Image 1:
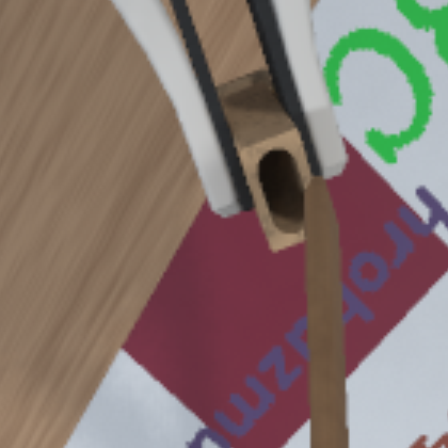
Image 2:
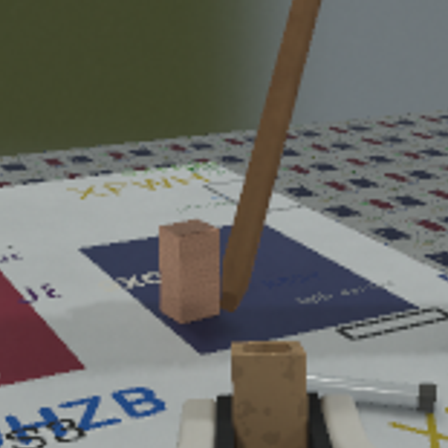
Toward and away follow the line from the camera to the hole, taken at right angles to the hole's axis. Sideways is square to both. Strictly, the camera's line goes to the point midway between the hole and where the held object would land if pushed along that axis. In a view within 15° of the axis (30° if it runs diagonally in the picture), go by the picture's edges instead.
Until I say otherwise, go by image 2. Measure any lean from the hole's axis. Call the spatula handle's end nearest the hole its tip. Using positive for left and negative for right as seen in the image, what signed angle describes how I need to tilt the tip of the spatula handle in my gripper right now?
-15°
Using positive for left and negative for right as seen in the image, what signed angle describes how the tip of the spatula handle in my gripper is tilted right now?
15°
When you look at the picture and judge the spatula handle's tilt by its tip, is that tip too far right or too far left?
The tip is too far left.
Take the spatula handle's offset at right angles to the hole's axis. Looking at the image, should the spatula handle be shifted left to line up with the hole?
No
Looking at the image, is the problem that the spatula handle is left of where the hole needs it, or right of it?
It's left of it.
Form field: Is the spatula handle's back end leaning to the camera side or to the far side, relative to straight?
The back end leans 28° to the far side.
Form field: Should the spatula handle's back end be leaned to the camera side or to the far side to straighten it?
The back end should be leaned 28° to the camera side.
